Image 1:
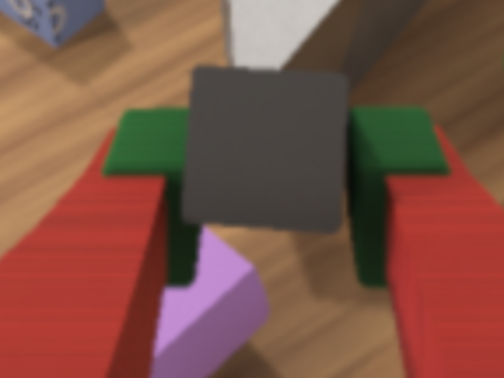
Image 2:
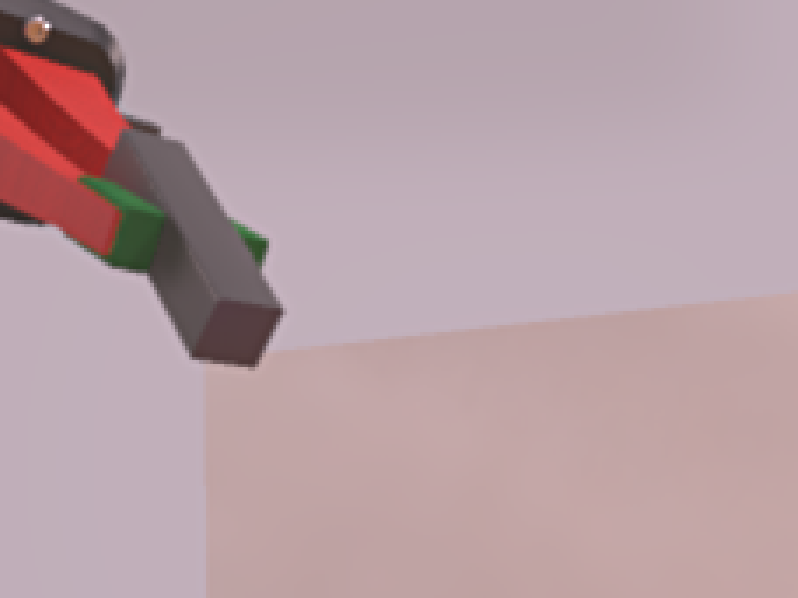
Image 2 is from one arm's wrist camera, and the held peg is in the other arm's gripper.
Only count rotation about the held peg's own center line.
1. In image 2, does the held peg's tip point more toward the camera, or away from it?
toward

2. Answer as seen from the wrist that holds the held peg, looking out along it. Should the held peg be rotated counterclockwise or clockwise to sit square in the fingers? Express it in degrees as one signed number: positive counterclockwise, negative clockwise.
4
